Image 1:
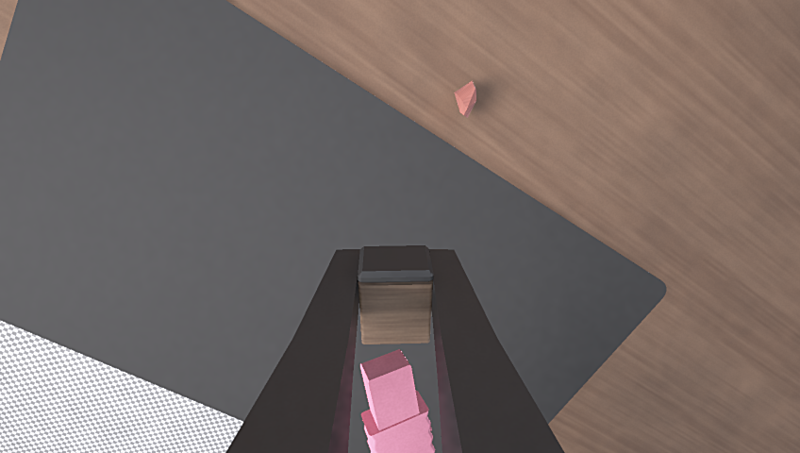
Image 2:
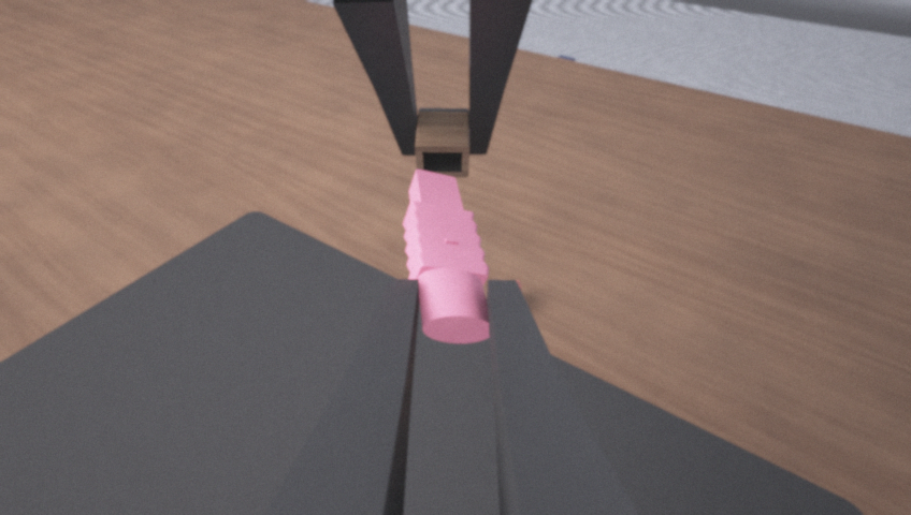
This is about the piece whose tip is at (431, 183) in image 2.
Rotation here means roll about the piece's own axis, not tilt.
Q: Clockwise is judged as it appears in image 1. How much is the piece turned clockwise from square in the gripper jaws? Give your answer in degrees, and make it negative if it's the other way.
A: -19.3
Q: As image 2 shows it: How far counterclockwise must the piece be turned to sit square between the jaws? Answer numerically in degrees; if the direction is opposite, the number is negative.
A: +19.3
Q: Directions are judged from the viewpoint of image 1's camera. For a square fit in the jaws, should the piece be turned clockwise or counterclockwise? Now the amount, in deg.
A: 19.3 degrees clockwise
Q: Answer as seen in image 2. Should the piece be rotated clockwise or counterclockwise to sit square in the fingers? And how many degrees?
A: 19.3 degrees counterclockwise
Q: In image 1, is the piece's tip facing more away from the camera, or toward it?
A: Toward
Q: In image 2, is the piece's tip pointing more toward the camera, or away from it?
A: Away
